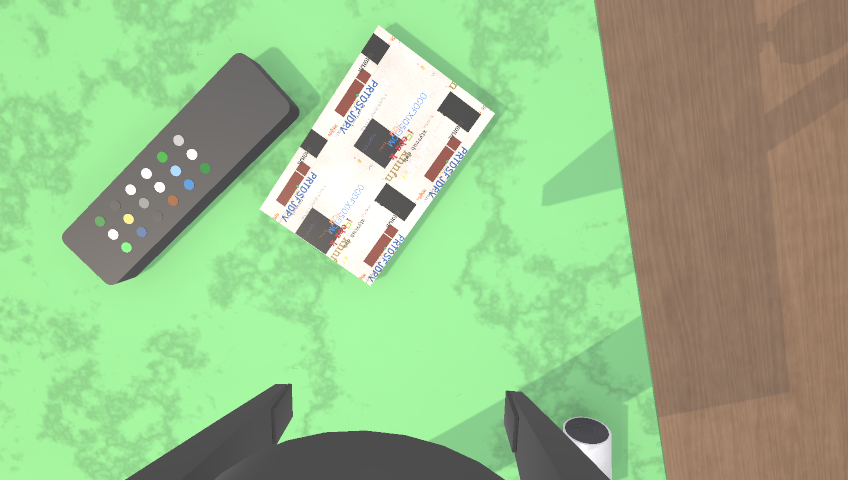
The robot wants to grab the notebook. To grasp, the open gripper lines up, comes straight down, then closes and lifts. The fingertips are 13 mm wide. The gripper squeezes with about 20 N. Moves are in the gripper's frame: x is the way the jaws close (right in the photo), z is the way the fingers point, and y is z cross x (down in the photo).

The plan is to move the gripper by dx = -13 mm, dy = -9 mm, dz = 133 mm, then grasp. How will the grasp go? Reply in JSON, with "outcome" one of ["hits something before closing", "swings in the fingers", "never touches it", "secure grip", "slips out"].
{"outcome": "never touches it"}
